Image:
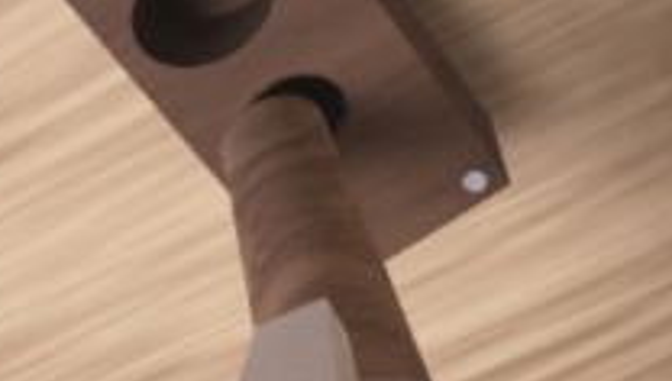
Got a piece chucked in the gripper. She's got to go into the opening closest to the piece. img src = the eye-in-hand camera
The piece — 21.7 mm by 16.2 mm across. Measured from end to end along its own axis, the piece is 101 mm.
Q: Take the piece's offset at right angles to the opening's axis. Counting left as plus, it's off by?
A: 3.9 mm
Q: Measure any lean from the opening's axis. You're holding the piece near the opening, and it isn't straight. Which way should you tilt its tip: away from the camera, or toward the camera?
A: toward
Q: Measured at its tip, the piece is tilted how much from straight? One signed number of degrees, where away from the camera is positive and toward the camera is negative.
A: +3°
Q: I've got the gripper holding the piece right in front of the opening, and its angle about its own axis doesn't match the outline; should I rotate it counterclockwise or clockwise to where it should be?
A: Rotate it 9° counterclockwise.
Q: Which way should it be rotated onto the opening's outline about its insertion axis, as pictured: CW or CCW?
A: CCW
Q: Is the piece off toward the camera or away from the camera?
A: away from the camera
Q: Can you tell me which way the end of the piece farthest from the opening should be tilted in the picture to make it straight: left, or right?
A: Left
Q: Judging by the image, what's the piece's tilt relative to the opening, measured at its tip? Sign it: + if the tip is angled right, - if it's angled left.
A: -8°
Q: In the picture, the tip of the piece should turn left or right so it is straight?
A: right
